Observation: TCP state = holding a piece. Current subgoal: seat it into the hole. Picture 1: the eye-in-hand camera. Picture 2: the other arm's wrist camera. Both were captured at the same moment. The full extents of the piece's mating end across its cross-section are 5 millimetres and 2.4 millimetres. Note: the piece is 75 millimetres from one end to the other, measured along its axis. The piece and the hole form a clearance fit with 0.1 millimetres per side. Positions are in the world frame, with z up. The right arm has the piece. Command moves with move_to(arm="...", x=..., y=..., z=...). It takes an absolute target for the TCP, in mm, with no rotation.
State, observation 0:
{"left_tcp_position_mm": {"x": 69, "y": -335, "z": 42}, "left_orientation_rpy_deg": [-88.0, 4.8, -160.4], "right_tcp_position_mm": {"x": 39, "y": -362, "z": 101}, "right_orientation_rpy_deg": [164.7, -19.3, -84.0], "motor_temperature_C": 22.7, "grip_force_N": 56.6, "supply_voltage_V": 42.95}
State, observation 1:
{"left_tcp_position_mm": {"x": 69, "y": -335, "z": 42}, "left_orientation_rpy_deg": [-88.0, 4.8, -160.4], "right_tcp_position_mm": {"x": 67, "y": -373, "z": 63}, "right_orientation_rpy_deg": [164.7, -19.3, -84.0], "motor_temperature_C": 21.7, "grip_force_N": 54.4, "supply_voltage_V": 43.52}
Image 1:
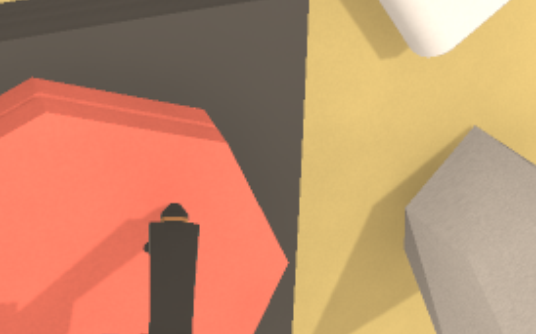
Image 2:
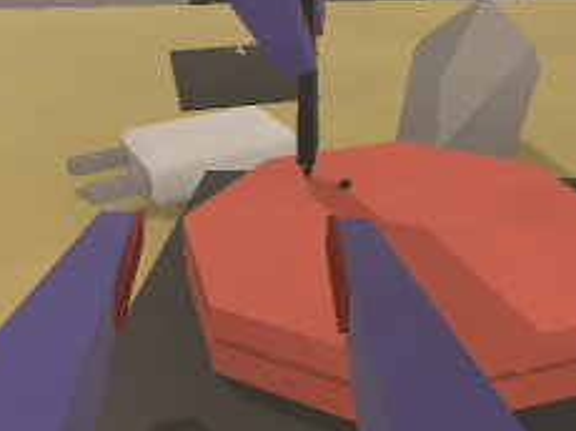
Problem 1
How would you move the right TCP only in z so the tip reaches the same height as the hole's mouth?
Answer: move_to(arm="right", x=67, y=-373, z=62)
